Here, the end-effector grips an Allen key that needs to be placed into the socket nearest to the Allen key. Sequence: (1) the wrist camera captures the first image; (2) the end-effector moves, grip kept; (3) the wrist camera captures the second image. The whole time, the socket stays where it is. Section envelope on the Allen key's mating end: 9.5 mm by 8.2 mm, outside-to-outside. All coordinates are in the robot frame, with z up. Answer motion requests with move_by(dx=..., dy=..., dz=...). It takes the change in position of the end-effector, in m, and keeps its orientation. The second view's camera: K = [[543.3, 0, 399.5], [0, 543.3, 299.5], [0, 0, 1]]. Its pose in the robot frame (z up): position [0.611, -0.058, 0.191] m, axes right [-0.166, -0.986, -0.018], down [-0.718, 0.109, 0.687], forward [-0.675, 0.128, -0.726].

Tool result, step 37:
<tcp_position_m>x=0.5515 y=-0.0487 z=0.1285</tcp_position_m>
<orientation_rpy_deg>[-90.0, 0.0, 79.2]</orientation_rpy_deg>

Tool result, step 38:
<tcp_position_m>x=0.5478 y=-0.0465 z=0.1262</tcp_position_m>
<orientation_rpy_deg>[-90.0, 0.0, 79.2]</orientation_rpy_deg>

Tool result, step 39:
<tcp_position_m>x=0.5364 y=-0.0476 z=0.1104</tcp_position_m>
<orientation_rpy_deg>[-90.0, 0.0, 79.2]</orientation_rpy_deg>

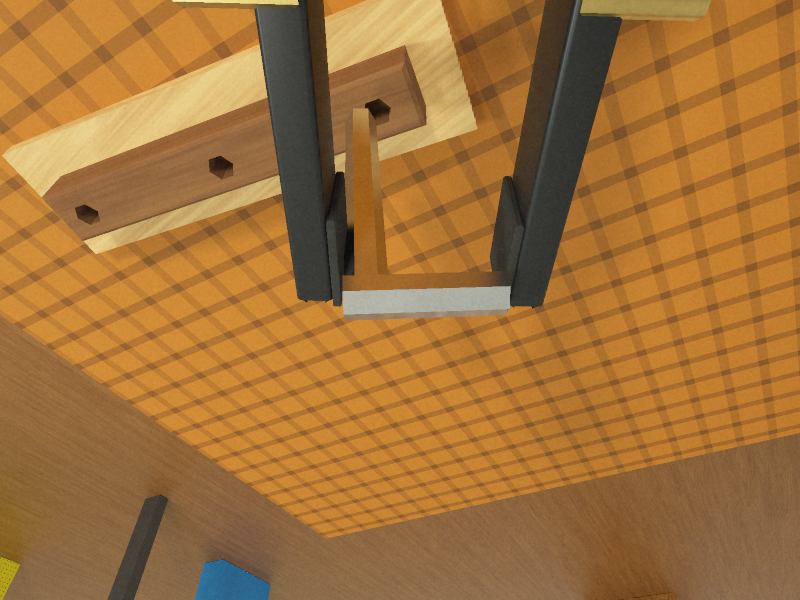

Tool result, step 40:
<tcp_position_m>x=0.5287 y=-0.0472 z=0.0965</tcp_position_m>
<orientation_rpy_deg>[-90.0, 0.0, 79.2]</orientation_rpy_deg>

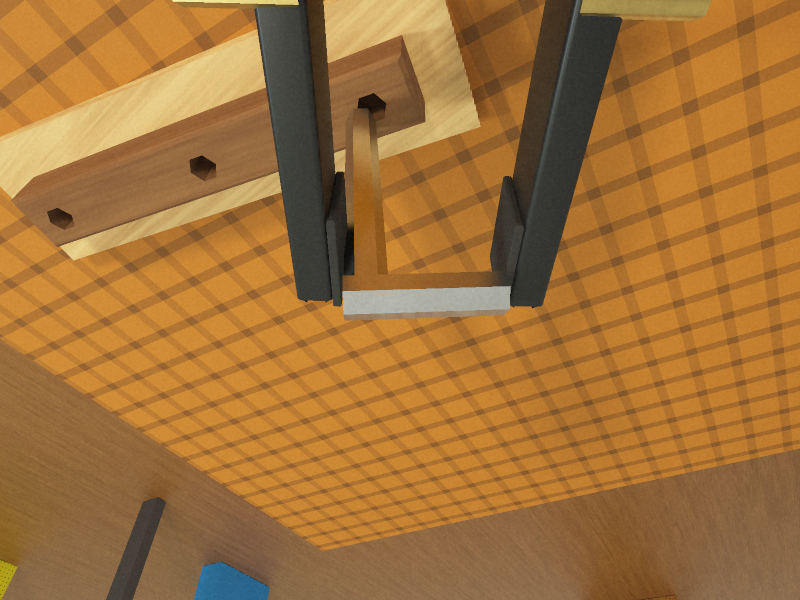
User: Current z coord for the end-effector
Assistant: 0.0965

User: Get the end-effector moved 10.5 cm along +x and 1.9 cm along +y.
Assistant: move_by(dx=0.1050, dy=0.0190, dz=0.0000)
